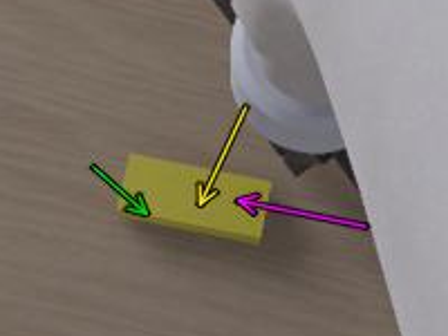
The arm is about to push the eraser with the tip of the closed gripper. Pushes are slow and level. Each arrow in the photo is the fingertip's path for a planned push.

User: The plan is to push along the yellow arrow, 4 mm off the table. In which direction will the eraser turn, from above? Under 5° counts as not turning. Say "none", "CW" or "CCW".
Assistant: CW
